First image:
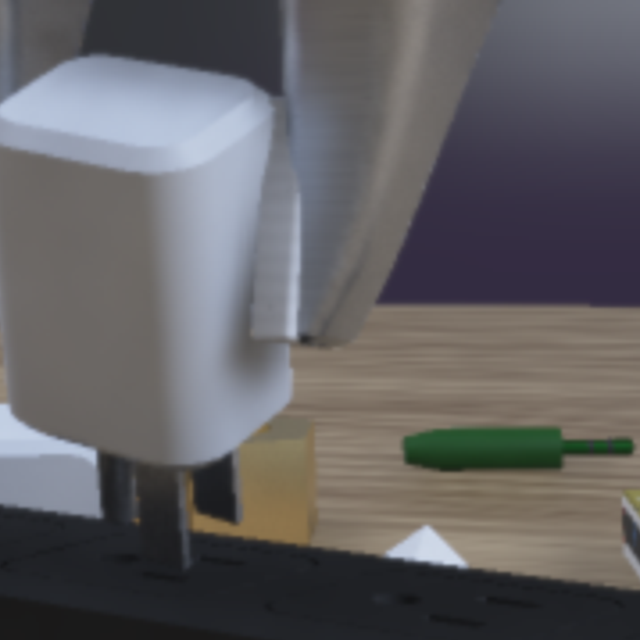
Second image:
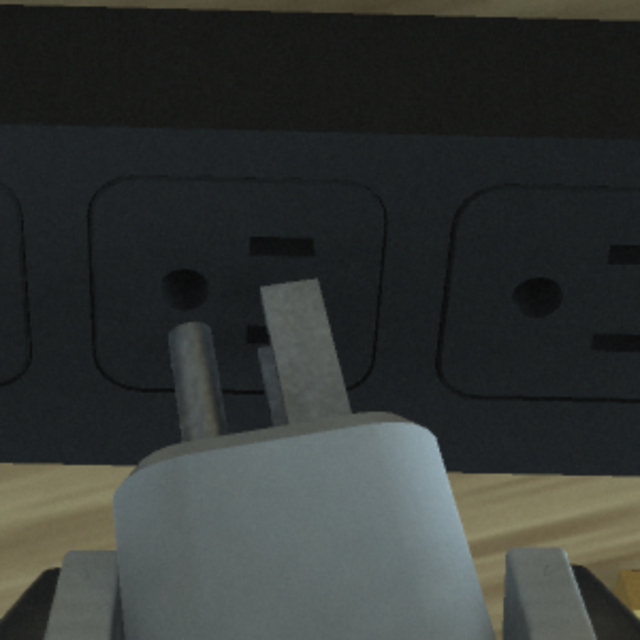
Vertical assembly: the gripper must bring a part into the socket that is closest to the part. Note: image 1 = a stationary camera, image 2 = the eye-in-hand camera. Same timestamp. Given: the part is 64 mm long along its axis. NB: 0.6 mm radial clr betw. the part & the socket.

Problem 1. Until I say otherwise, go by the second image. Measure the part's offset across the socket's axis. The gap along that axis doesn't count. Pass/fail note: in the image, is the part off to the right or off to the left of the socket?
Off to the right
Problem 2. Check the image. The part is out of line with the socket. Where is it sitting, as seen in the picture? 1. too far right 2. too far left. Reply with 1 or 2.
1
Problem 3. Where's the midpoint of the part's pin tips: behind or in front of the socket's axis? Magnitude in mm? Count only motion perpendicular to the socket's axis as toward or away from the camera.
0.4 mm behind
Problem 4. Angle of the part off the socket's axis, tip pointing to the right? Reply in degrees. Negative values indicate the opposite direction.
-10.9
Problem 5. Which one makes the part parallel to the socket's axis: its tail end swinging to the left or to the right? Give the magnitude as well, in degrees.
10.9° left
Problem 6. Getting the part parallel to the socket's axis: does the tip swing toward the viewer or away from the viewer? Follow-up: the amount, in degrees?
18.6° away
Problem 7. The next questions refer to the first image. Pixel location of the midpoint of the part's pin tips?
(158, 529)
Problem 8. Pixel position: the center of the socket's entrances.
(157, 563)
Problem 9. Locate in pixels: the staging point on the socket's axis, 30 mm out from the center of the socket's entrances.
(148, 343)
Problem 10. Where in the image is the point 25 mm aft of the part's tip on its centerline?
(145, 367)
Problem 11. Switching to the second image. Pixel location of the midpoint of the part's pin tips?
(241, 321)
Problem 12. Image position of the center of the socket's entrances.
(235, 291)
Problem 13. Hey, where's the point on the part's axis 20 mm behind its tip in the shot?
(274, 497)
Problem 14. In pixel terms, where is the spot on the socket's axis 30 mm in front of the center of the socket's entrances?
(229, 501)
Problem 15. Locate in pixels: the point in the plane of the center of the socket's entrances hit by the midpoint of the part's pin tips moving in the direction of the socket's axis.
(241, 293)
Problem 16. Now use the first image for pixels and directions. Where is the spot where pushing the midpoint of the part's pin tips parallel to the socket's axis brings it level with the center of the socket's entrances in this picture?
(159, 564)
